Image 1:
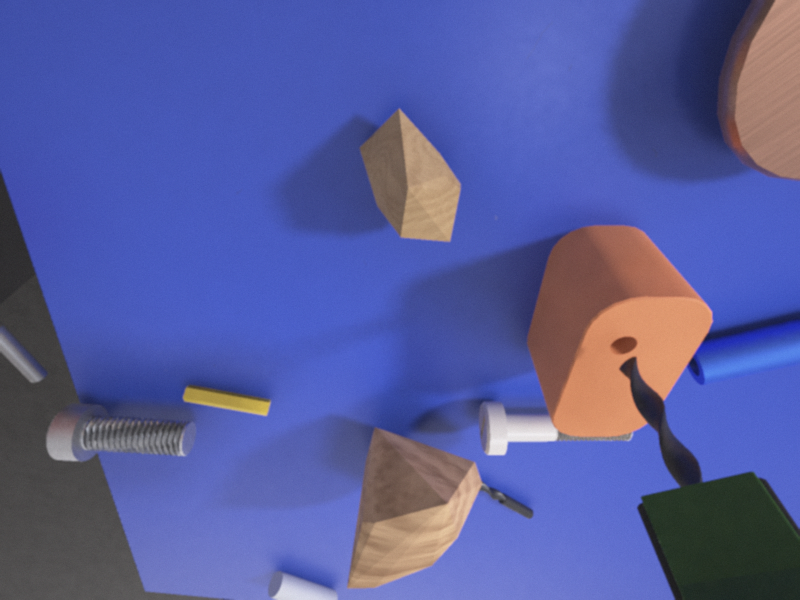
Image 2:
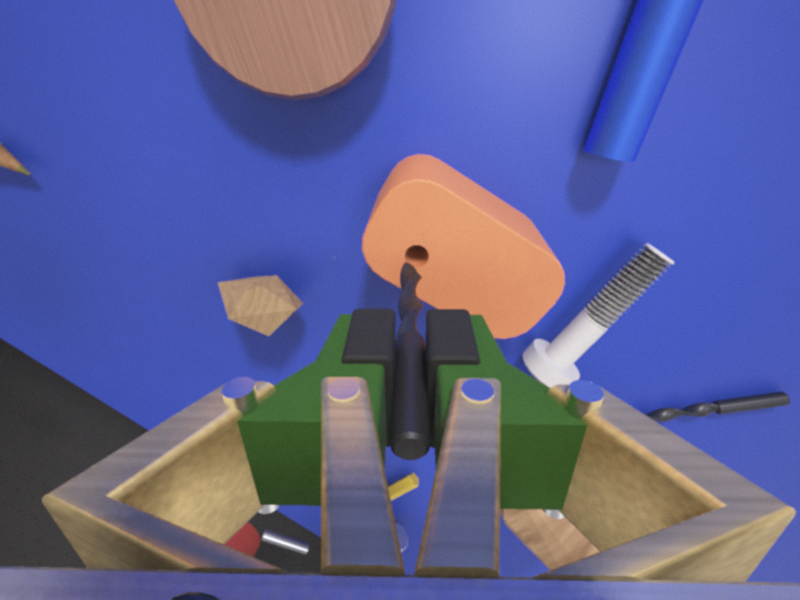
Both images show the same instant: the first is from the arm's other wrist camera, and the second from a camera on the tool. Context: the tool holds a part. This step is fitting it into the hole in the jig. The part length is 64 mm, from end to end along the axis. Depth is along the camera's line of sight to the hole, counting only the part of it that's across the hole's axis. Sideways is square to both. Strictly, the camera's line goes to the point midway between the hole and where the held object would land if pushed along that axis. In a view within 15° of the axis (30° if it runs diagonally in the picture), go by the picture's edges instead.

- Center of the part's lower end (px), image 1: (627,363)
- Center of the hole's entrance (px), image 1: (623,345)
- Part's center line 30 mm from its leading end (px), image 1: (686,472)
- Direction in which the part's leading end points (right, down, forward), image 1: [0.00, -0.65, 0.76]
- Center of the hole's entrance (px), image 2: (416,256)
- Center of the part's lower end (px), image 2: (410,270)
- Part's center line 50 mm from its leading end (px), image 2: (410,388)
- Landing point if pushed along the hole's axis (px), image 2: (411,260)
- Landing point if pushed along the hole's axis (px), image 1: (617,344)
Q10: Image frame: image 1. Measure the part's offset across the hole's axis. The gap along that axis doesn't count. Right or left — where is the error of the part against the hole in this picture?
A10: Left
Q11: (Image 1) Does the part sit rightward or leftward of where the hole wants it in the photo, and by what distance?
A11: Leftward, 1 mm
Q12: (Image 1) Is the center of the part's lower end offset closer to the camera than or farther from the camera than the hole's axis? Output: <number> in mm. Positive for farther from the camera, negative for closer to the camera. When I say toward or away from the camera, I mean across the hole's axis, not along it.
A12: -2
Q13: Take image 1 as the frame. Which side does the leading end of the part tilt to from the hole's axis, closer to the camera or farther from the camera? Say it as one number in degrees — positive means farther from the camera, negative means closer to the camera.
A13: -2
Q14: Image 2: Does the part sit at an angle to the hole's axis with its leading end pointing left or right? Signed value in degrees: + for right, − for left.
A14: -2
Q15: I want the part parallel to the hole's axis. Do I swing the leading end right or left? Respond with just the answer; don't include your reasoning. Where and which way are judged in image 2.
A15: Right
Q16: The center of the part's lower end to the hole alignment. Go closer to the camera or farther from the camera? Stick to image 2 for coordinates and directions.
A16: Closer
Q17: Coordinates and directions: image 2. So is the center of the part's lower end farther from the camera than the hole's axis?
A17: Yes
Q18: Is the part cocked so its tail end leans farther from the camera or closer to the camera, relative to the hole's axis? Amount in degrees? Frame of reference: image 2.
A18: 0 degrees
